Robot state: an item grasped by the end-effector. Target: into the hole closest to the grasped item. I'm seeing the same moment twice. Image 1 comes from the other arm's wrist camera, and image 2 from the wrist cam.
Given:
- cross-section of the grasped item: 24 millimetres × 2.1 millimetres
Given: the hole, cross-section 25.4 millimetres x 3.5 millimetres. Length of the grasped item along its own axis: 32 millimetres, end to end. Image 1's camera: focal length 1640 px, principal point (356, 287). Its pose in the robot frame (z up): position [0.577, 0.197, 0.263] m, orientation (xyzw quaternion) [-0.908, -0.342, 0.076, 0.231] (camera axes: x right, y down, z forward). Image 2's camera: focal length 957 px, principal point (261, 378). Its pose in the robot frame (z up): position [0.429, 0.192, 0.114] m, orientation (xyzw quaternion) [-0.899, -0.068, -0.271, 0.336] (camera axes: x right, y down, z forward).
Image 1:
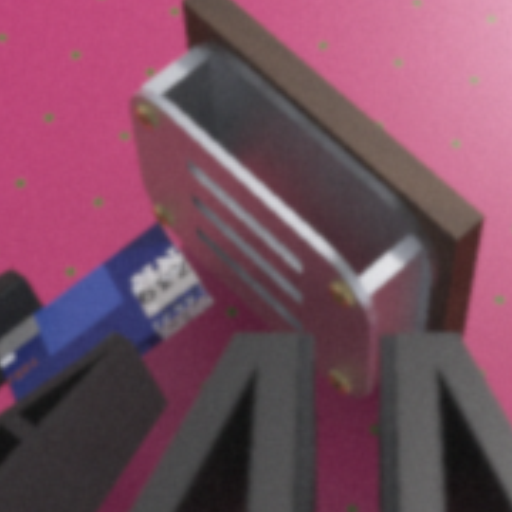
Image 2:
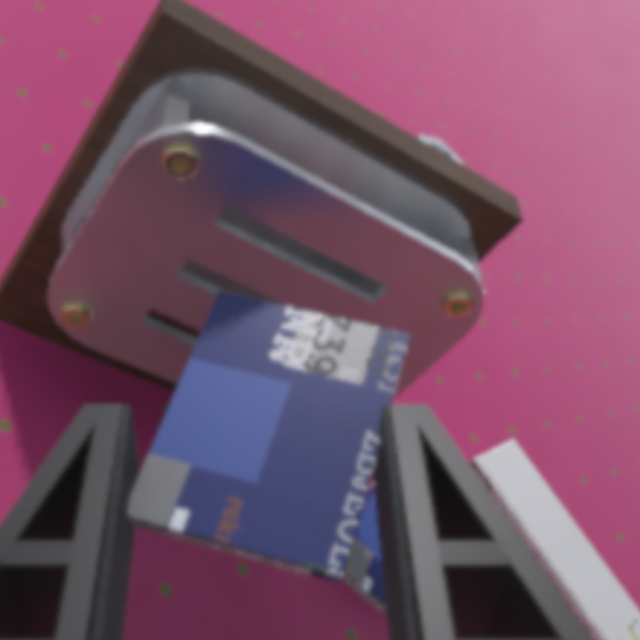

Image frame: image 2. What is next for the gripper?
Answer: Tilt the item's tail end 17° to the right and 8° toward the viewer, pivoting on its leading end. Roll it 32° clockwise, as seen from its tail end. Shift the item 0.7 mm to the left and 0.7 mm away from the viewer. Then push it straight in.
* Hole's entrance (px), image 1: (243, 215)
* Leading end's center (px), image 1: (184, 260)
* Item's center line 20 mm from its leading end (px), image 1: (77, 341)
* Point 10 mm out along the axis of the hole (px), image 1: (194, 254)
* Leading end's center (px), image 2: (312, 316)
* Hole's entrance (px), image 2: (304, 256)
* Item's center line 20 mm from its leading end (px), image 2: (264, 453)
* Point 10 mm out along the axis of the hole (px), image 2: (306, 309)
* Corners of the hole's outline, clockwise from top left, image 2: (228, 205), (389, 287), (374, 303), (214, 224)
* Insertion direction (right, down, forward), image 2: [0.01, -0.74, 0.67]
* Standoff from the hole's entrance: 12.0 mm
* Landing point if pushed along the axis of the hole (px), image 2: (310, 252)
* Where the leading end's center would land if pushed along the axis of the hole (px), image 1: (243, 212)
